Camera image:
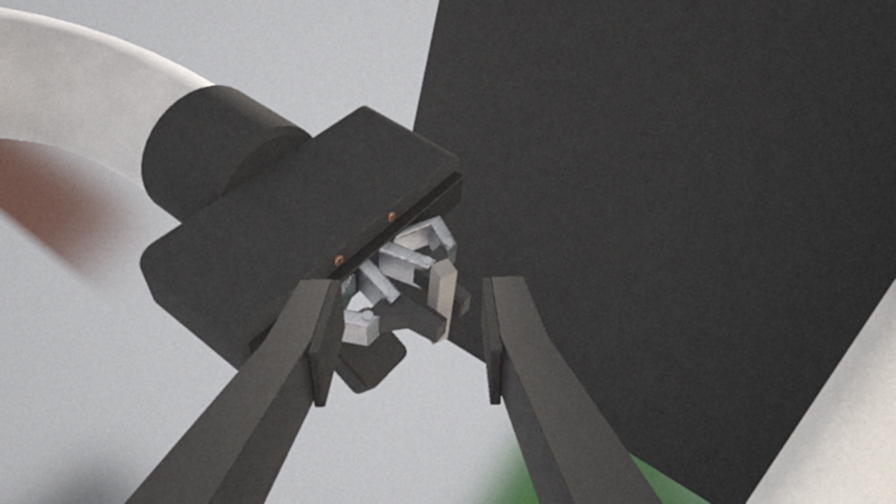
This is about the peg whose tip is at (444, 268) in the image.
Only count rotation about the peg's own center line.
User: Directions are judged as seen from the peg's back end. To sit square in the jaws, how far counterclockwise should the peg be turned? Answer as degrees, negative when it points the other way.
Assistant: -23
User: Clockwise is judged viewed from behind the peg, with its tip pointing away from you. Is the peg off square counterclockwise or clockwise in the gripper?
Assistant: counterclockwise
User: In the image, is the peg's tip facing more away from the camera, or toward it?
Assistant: toward
